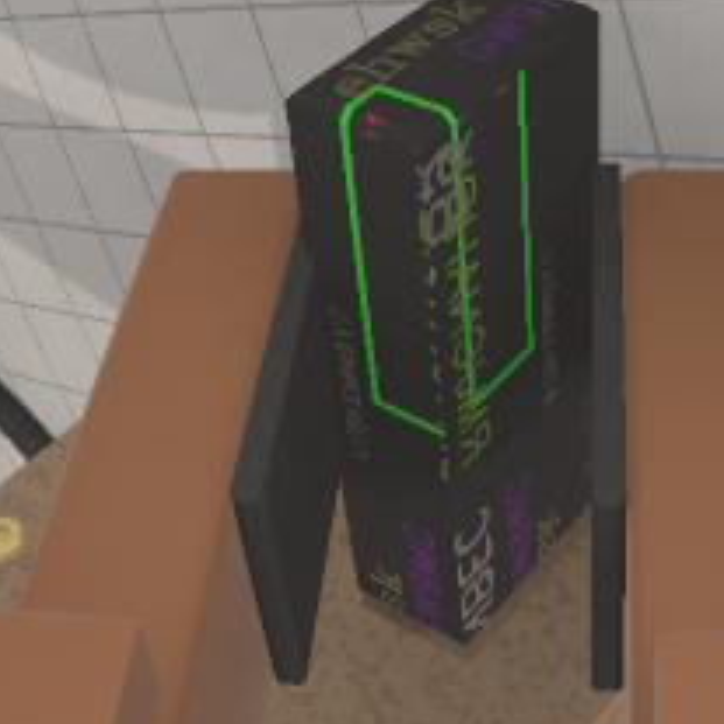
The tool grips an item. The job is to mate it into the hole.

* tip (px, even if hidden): [482, 545]
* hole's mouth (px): [485, 554]
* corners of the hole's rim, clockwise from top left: [498, 456], [606, 505], [470, 663], [357, 602]
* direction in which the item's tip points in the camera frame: [0.00, 0.82, 0.57]
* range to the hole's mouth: 12.1 cm
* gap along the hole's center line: 1 mm
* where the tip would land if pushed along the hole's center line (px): [483, 556]
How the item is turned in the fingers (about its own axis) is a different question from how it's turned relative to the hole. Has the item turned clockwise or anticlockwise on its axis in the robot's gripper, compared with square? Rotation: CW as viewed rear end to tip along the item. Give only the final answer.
clockwise
